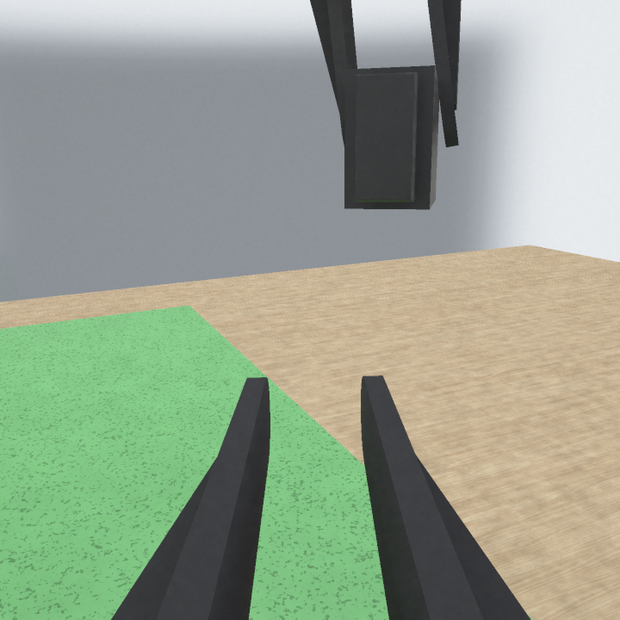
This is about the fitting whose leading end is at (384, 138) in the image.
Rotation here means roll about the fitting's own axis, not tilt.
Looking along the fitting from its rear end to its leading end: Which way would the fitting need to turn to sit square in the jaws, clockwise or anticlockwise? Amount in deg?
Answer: Clockwise, 10 degrees
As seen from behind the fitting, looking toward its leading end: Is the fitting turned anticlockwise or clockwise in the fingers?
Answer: Anticlockwise
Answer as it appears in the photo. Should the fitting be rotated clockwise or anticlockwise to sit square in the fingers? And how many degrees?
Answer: Anticlockwise, 10 degrees
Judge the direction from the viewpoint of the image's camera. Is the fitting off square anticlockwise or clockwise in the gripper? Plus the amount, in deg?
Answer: Clockwise, 10 degrees
